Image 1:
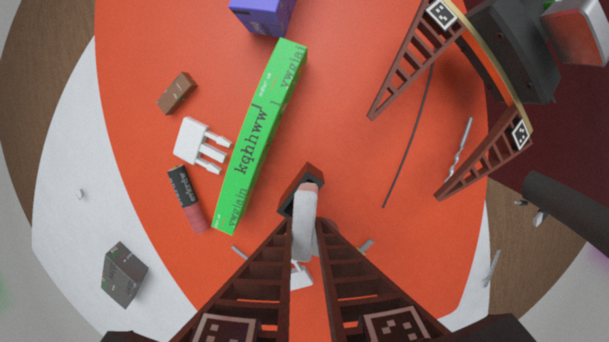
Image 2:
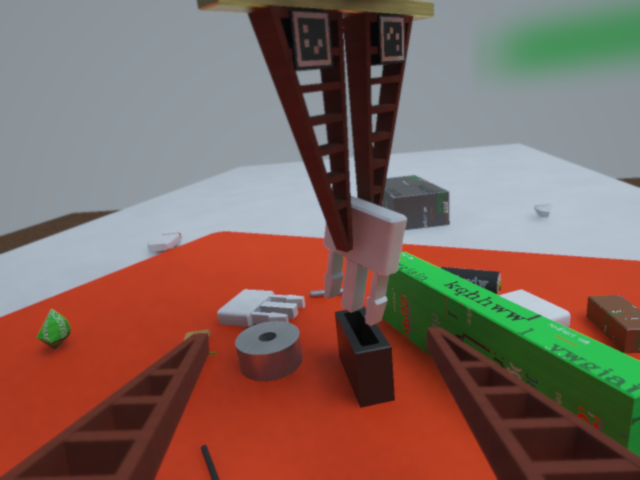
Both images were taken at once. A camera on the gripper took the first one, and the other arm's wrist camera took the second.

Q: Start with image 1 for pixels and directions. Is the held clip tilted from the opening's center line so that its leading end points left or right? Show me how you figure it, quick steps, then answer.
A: Leading end at (309, 204)
30 mm back along its center line: (305, 217)
If it were straight, that would be at (309, 227)
The difference has a component of 4.1 px left
At about 1.82 px/mm, that's 4.1 / 1.82 = 2.3 mm
Its tail end leans asin(2.3 / 30) = 4° that way, so its leading end points right
Answer: Right
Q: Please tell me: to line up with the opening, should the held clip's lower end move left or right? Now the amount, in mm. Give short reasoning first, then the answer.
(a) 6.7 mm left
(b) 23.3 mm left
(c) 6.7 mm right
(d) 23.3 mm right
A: Leading end at (309, 204), opening at (299, 198)
Gap along the axis ≈ 13.3 mm
Pushed straight in, it lands at (309, 196)
Its miss has a component of 9.1 px right
Scale that way ≈ 1.36 px/mm
Offset = 9.1 / 1.36 = 6.7 mm
Answer: a
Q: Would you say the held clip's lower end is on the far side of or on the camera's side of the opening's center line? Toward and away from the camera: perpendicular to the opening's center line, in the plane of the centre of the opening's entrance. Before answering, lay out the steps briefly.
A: Image 1: leading end at (309, 204), opening at (299, 198)
Image 2: leading end at (351, 307), opening at (360, 327)
Let g be the gap along the axis, d the offset away from image 1's camera, and s the offset to the right in image 1
s ≈ 6.7 mm
In image 1 it looks 3.4 mm out along the axis: 0.42 g + 0.91 d - 0.05 s = 3.4
In image 2 it looks 8.6 mm out along the axis: 0.87 g + 0.33 d - 0.35 s = 8.6
Solving: g = 13.4 mm, d = -2.1 mm
Answer: Camera's side
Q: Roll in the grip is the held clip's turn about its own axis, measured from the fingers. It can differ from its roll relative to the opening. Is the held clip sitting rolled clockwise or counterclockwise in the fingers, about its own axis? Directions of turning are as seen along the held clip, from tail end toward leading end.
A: Clockwise
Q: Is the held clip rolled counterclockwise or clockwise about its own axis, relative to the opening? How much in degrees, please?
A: 31° counterclockwise
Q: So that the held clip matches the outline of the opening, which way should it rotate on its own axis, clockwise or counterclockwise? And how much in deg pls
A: 31° clockwise
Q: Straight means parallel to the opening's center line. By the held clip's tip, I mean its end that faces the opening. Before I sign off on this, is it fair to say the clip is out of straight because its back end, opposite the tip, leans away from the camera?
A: No
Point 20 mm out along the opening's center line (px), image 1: (298, 211)
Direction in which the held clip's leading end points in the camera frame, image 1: [0.08, -0.10, 0.99]
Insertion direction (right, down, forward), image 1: [0.01, -0.30, 0.96]
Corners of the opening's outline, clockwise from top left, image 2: (343, 313), (359, 310), (380, 343), (361, 346)
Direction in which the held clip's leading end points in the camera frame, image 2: [-0.09, 0.92, 0.38]
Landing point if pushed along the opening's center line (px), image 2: (354, 334)
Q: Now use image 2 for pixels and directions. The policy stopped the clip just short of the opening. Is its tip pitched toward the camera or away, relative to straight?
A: Its tip is pitched away from the camera.
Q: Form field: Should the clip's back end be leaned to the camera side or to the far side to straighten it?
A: The back end should be leaned 5° to the far side.
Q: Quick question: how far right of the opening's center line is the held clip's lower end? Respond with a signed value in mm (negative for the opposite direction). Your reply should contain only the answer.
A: -3.2
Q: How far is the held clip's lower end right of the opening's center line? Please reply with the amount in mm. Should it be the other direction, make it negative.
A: -3.2
